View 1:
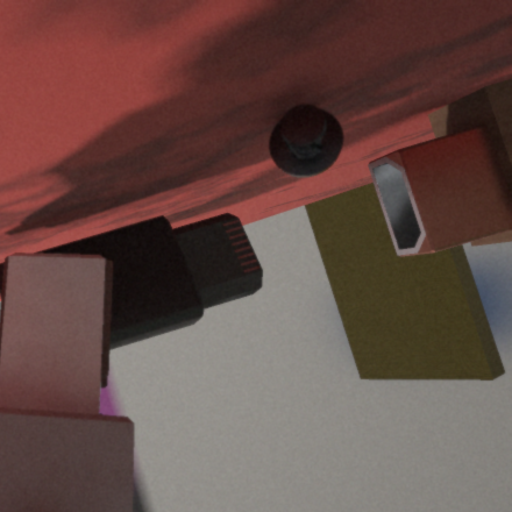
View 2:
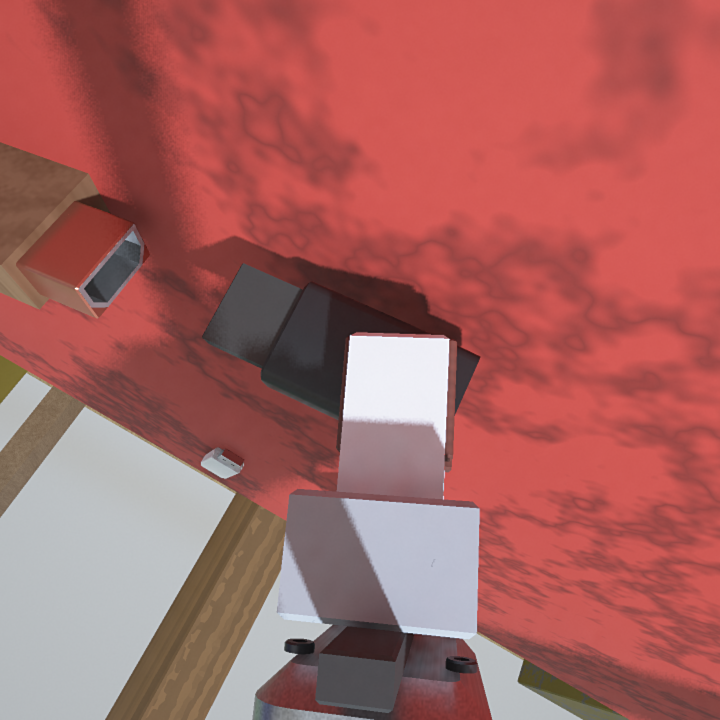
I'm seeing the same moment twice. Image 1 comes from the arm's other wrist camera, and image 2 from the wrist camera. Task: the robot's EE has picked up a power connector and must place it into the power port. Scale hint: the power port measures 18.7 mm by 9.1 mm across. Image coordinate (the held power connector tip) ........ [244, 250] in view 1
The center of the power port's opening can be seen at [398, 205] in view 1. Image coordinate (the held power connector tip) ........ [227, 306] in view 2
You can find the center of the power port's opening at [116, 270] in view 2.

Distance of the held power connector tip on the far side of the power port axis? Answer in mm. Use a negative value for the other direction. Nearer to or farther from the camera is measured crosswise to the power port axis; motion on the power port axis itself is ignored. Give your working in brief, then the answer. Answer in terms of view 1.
View 1: leading end at [244, 250], power port at [398, 205]
View 2: leading end at [227, 306], power port at [116, 270]
Let g be the gap along the axis, d the offset away from view 1's camera, and s the offset downward in view 1
s ≈ -0.1 mm
In view 1 it looks 29.4 mm out along the axis: 0.86 g + 0.51 d = 29.4
In view 2 it looks 23.3 mm out along the axis: 0.8 g - 0.54 d - 0.26 s = 23.3
Solving: g = 31.8 mm, d = 4.0 mm
So: 4.0

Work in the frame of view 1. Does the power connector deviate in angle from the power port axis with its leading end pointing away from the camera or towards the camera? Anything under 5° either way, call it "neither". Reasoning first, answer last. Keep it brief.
If it were straight, the power connector would be seen about 72° from end-on
It's seen about 65° from end-on
Its back end leans 72 - 65 = 7° towards the camera, so its leading end points away from the camera
So: away

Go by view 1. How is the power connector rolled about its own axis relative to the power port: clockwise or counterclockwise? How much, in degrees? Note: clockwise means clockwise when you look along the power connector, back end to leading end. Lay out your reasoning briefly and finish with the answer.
Across its leading end, its midline runs from [227, 213] to [261, 288]
Matched to the power port, that would run from [231, 210] to [256, 290]
So it's rolled about 15° counterclockwise
So: counterclockwise, 15°
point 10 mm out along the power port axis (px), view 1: [351, 219]
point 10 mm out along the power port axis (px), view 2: [151, 284]
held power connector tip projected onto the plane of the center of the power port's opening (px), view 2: [110, 260]
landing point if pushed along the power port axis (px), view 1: [387, 208]

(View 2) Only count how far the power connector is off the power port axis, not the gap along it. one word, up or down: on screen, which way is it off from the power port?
up

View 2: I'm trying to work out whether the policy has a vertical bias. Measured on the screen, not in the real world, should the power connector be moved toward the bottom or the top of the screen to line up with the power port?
Bottom
